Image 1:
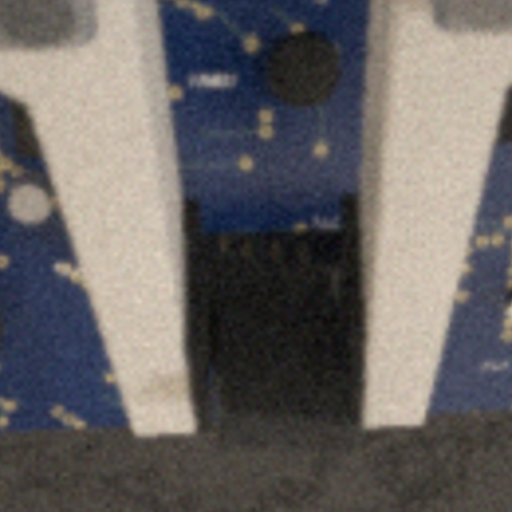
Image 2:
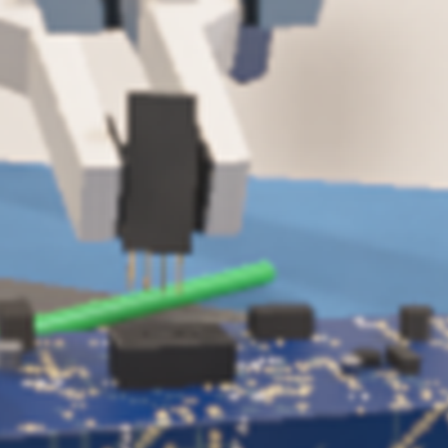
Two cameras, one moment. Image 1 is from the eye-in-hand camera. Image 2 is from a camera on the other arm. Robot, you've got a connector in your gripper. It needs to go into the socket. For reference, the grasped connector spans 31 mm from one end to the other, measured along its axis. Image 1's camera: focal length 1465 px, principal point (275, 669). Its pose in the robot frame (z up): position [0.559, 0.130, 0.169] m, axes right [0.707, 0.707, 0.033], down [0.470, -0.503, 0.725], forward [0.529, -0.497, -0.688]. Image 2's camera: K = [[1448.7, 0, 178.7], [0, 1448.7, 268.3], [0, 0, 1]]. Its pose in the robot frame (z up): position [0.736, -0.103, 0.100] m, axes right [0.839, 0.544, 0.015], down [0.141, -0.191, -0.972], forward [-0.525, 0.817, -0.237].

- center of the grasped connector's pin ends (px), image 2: (154, 291)
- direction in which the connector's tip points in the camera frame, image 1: [-0.07, -0.70, 0.71]
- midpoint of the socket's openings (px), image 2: (171, 332)
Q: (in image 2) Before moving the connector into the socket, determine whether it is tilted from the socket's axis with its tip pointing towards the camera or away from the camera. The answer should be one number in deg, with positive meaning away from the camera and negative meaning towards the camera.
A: -2
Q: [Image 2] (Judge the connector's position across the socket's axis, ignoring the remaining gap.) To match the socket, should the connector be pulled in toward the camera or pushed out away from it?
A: Pulled in
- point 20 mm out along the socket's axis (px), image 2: (173, 203)
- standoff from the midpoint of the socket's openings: 3.9 mm
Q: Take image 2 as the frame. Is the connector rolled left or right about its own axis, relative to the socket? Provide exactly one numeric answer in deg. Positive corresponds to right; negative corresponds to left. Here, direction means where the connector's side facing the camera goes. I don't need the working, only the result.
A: -10
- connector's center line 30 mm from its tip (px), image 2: (162, 100)
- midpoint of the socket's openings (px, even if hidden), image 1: (269, 312)
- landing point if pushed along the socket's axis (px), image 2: (154, 315)
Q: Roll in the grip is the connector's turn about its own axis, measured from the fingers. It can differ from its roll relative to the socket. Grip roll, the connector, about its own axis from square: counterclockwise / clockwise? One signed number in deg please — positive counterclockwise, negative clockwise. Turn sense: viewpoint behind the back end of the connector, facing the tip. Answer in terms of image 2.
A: -10
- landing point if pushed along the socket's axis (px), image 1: (262, 223)
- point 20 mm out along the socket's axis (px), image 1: (275, 431)
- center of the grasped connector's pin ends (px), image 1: (263, 244)
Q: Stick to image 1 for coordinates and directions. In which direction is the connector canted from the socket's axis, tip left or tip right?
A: left
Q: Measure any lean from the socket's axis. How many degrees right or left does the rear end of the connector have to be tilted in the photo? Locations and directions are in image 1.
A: 2° left.
